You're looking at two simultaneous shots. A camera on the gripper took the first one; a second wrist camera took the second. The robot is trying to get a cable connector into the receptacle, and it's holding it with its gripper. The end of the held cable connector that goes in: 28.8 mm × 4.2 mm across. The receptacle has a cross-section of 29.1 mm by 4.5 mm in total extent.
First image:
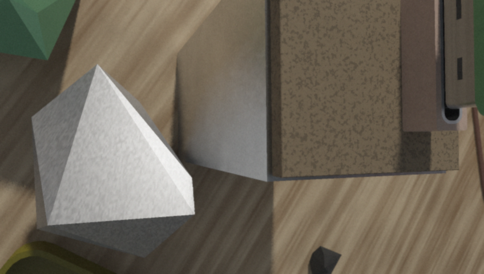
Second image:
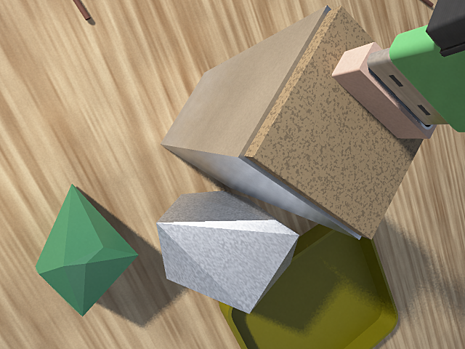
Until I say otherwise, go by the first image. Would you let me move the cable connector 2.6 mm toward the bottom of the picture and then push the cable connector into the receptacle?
Yes. It's already straight, so go ahead.
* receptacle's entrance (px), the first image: (450, 55)
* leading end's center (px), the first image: (451, 43)
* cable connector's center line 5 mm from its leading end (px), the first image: (470, 38)
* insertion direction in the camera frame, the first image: [-0.32, 0.01, 0.95]
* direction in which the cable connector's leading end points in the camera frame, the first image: [-0.32, 0.01, 0.95]
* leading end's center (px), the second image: (400, 90)
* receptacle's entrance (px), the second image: (403, 93)
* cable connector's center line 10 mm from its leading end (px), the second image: (436, 86)
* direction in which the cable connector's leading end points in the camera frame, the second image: [-0.39, -0.11, 0.92]
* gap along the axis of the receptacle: 1.1 mm
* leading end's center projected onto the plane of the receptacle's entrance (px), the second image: (397, 91)
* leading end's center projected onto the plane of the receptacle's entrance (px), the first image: (447, 44)
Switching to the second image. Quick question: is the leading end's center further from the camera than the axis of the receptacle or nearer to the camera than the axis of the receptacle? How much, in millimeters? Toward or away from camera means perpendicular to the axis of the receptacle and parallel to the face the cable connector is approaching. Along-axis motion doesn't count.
2.5 mm nearer
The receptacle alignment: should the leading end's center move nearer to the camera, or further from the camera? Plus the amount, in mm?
2.5 mm further
